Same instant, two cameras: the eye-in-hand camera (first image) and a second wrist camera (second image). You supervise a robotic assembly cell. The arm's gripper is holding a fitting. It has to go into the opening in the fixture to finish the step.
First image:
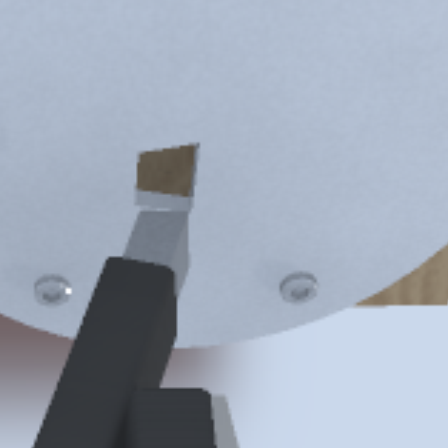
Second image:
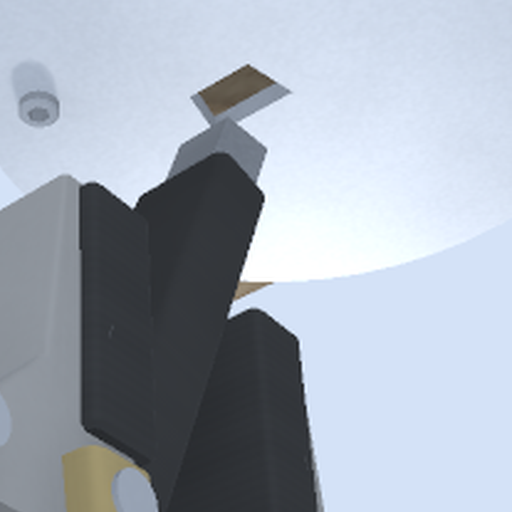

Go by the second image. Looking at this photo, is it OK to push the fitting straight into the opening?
Not yet. Swing the fitting's tail end 15° right and 13° away from the camera, pivoting on its leading end. Turn it 5° clockwise, as seen from its tail end. Move the fitting 2.1 mm right and 1.0 mm toward the camera. Then guide it straight in.

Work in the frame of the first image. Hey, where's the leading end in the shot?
(165, 233)

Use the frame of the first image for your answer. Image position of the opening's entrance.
(165, 179)

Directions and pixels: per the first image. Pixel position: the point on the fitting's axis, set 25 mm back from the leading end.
(99, 416)

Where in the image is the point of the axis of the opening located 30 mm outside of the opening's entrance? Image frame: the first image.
(185, 388)

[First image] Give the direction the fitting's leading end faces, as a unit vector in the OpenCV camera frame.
[0.31, -0.84, 0.45]

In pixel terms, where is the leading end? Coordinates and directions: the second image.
(220, 147)

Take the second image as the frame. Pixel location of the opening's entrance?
(236, 97)

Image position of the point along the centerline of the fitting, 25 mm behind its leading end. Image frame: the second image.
(162, 299)

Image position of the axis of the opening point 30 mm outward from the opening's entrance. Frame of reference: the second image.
(254, 321)

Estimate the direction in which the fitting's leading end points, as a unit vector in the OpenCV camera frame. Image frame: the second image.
[0.27, -0.68, 0.69]

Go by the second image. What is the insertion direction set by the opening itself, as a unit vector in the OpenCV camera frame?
[-0.01, -0.83, 0.56]

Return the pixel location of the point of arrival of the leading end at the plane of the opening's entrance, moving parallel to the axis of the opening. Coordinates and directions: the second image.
(217, 105)

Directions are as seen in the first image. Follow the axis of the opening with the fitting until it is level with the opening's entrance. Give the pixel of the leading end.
(162, 195)

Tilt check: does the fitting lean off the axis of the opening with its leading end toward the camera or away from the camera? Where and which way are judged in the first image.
Toward

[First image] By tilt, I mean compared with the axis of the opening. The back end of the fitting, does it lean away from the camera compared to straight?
Yes
